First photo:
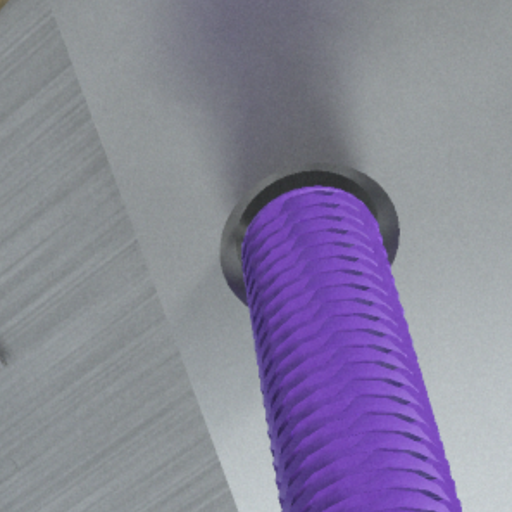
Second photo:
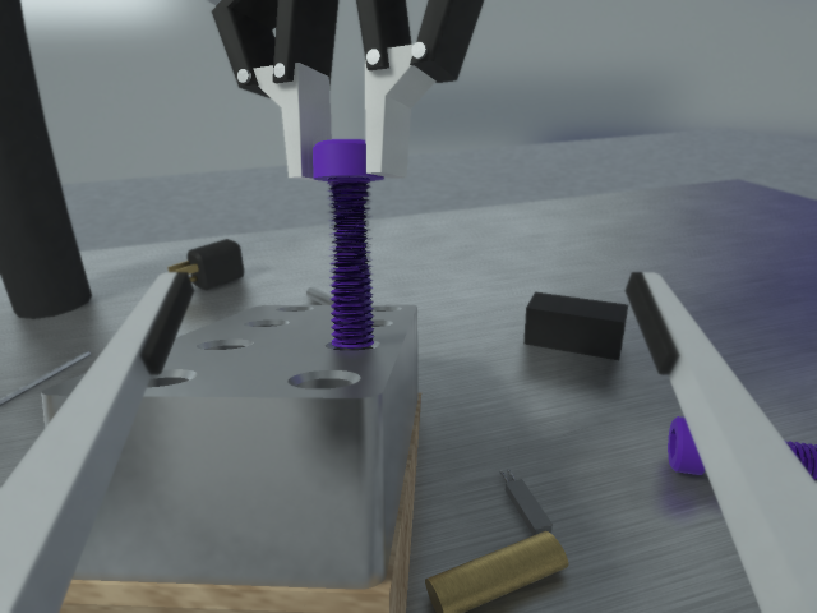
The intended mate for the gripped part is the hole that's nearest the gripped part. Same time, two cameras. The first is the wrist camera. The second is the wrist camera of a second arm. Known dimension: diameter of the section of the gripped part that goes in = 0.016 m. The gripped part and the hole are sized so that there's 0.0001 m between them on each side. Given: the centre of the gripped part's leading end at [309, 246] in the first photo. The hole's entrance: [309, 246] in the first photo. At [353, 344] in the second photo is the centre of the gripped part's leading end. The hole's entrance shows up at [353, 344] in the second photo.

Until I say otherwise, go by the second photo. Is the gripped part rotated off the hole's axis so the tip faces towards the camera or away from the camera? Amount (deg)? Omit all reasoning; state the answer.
0 deg
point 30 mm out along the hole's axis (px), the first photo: [346, 410]
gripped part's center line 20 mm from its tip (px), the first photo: [332, 351]
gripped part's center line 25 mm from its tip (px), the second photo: [351, 275]
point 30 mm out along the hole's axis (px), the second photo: [351, 262]
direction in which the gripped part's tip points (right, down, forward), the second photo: [0.01, 0.99, 0.13]
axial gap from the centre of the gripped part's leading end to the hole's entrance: 0 mm
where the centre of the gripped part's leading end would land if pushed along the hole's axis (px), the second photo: [353, 344]
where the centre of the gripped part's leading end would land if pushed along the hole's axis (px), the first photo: [308, 245]
